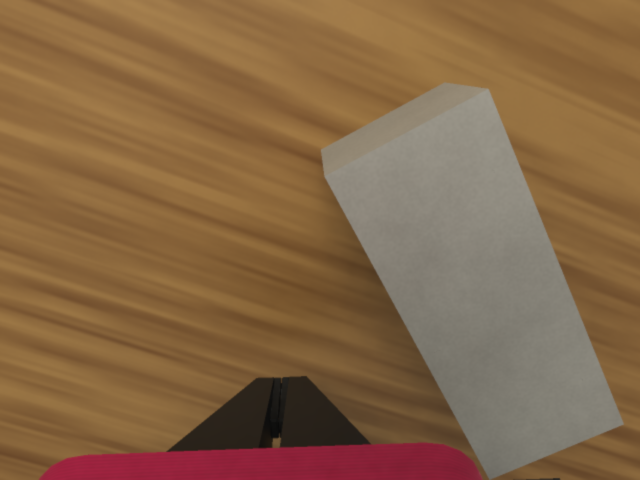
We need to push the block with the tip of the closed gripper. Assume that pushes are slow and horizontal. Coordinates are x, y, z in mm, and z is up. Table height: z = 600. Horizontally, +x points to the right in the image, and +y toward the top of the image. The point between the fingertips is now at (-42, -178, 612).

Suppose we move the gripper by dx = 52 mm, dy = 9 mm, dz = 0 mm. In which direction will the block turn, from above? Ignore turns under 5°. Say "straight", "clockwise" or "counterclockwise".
counterclockwise

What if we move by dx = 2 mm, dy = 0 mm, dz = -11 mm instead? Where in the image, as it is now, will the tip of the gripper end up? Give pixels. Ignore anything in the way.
(292, 361)
